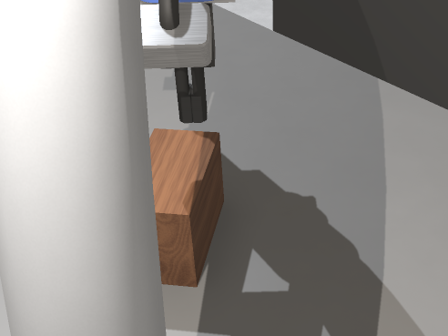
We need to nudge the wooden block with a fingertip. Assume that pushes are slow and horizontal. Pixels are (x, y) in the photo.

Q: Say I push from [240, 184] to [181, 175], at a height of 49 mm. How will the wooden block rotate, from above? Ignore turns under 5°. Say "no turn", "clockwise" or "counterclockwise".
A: counterclockwise
